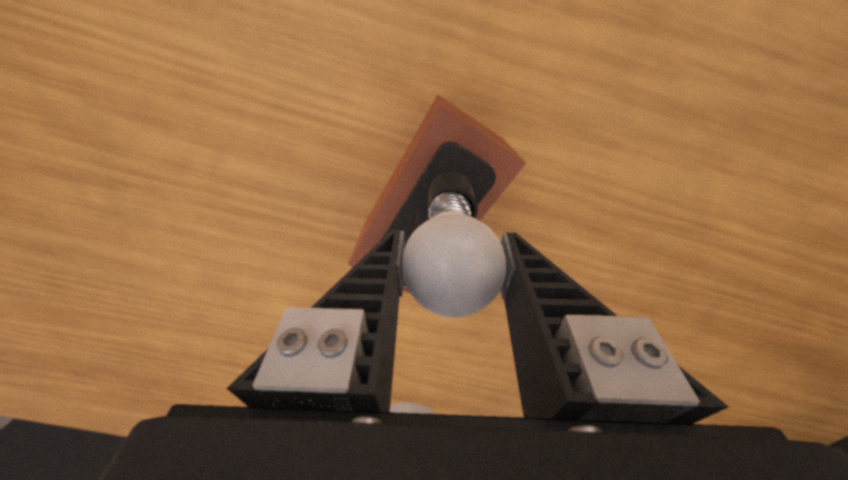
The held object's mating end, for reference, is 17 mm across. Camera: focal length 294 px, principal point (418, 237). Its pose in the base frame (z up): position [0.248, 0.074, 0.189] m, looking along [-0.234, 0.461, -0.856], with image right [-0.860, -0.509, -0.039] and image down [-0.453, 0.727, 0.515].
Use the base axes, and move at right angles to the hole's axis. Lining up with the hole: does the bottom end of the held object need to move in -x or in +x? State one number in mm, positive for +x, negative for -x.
-1.9
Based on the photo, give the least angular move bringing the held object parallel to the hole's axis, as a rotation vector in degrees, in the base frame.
[2, 0, 0]
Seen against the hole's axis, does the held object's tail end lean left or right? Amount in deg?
Left, 1.4 degrees
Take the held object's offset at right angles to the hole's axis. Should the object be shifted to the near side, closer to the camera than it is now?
No
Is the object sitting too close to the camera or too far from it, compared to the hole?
Too close
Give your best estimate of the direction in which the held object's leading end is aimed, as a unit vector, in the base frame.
[0.00, -0.04, -1.00]
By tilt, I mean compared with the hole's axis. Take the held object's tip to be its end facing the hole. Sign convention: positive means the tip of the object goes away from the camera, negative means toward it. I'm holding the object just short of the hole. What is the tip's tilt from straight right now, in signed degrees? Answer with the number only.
-1.8
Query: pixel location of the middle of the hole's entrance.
(453, 211)
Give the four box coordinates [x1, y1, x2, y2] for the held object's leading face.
[430, 192, 467, 226]
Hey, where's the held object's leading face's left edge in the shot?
(430, 212)
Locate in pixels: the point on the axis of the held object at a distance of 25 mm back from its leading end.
(451, 244)
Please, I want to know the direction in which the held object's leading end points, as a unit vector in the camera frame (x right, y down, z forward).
[0.06, -0.54, 0.84]
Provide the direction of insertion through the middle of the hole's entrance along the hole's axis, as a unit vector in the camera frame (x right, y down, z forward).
[0.04, -0.52, 0.86]
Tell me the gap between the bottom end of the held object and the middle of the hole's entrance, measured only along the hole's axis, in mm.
0.4 mm
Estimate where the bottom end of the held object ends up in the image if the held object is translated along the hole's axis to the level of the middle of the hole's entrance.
(449, 209)
